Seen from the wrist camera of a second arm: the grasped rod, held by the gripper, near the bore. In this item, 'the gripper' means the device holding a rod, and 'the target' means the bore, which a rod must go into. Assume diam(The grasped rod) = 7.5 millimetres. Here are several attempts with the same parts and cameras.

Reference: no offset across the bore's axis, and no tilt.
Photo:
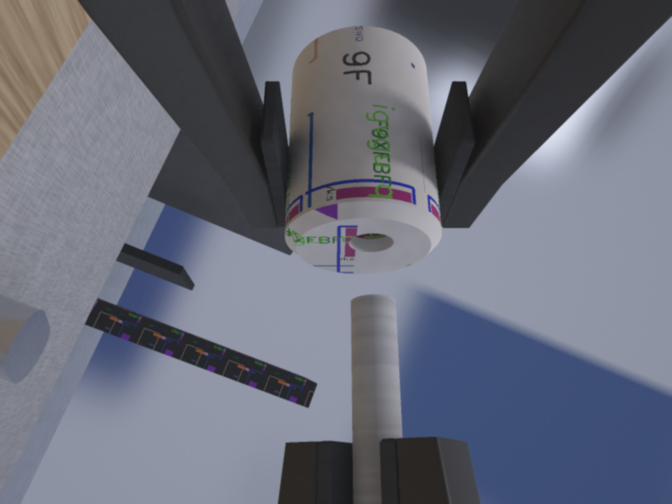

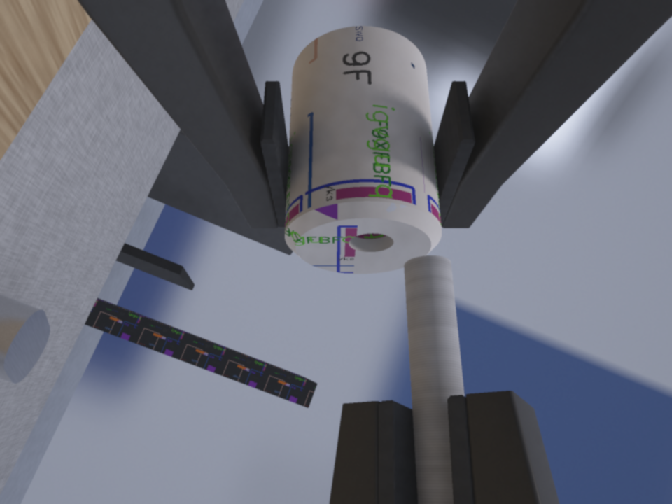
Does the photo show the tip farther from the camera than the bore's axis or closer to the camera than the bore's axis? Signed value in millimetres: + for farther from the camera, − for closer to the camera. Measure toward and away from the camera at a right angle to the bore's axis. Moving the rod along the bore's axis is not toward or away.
-4.2
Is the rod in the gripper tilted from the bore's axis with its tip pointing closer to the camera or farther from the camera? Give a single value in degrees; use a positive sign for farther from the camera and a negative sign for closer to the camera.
0
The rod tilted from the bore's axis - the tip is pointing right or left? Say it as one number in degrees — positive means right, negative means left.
0
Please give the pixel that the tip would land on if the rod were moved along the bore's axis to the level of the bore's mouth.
(424, 229)
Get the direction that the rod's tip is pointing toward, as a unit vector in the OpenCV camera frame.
[0.00, -0.91, 0.40]

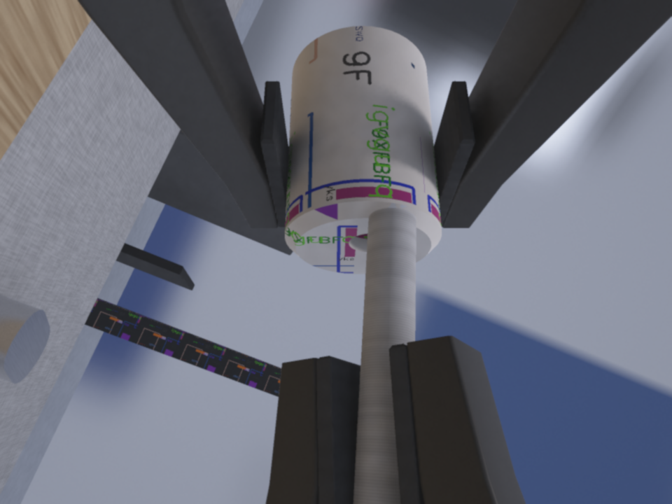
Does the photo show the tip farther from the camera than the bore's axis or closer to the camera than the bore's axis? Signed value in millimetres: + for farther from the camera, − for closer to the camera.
-9.4
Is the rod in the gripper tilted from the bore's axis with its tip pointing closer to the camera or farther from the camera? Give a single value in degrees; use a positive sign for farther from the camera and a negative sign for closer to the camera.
1
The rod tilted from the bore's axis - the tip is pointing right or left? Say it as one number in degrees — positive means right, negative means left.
4
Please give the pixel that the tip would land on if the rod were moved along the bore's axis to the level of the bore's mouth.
(392, 217)
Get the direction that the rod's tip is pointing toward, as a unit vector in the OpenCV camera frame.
[0.07, -0.91, 0.41]

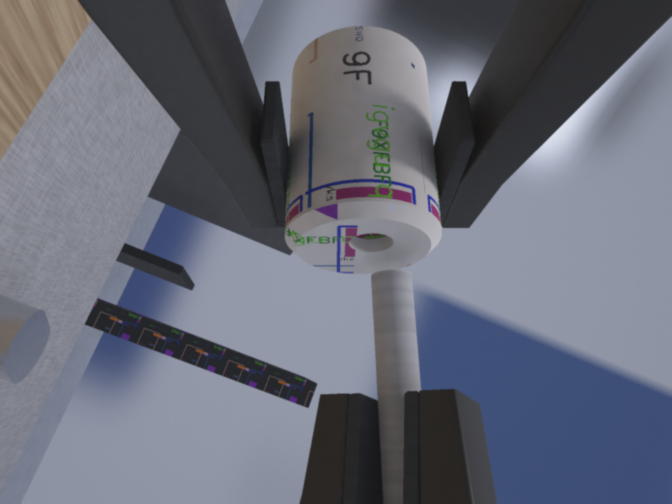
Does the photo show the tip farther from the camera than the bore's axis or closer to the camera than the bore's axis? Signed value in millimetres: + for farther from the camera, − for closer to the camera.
6.8
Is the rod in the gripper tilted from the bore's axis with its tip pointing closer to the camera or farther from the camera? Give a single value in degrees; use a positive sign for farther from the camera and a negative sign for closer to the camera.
-6
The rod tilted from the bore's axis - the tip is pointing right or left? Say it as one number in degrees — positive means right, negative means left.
-1
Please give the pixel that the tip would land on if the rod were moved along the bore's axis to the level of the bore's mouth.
(390, 257)
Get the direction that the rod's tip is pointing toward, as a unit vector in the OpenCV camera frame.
[-0.03, -0.95, 0.31]

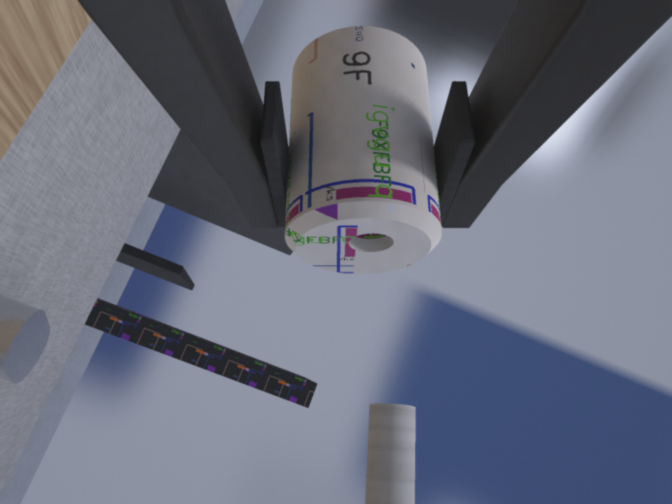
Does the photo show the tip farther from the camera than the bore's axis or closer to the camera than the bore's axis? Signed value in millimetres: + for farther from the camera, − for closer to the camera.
5.1
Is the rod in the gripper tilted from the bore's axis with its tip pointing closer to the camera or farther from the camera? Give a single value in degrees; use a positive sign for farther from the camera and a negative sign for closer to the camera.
-1
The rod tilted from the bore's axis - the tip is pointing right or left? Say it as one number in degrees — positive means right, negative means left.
4
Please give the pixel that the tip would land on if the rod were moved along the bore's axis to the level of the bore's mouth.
(385, 254)
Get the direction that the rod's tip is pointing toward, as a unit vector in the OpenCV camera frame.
[0.07, -0.92, 0.38]

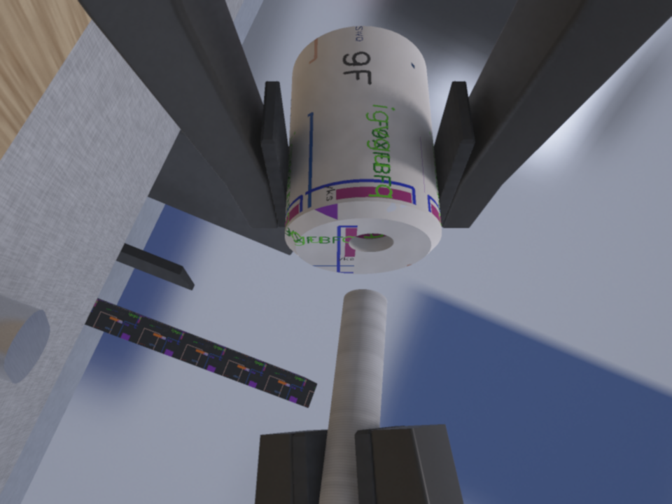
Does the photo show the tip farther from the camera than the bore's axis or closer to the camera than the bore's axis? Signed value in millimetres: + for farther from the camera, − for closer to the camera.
1.8
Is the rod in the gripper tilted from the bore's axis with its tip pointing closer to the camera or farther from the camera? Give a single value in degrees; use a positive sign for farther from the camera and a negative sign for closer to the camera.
12
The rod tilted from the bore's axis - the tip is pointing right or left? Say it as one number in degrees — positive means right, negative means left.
6
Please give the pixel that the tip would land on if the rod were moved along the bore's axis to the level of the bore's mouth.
(364, 247)
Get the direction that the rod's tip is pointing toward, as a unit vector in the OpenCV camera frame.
[0.11, -0.81, 0.58]

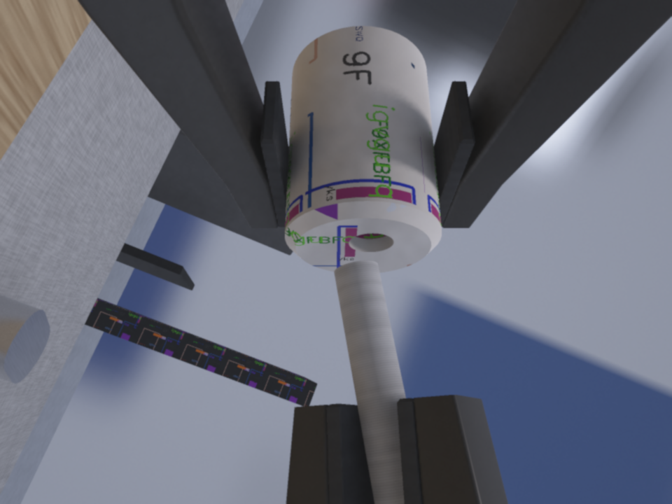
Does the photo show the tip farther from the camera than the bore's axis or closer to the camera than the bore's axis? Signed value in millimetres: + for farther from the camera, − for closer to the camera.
-2.0
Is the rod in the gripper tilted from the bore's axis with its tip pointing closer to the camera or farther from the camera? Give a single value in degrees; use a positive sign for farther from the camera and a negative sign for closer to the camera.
-4
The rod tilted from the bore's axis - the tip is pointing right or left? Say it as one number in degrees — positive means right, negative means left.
-9
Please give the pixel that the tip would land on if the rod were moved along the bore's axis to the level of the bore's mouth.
(355, 238)
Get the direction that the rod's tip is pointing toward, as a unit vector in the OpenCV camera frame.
[-0.17, -0.92, 0.35]
